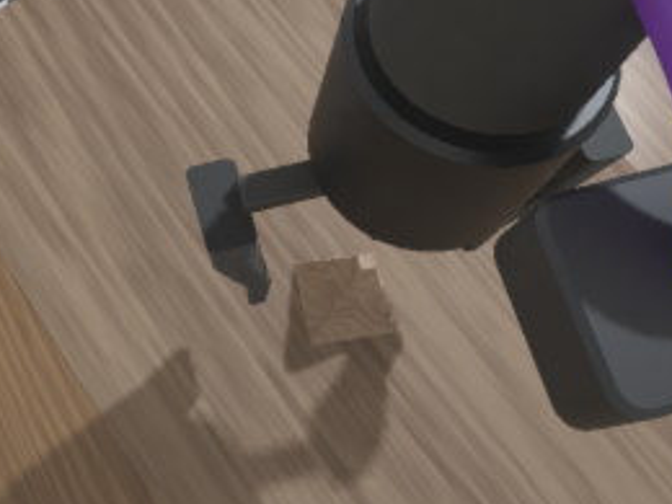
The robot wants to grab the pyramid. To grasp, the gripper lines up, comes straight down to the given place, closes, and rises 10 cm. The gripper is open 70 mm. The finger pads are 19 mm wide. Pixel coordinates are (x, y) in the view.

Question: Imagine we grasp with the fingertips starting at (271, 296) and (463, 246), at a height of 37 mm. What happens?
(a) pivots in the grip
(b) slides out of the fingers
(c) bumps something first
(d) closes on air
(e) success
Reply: e
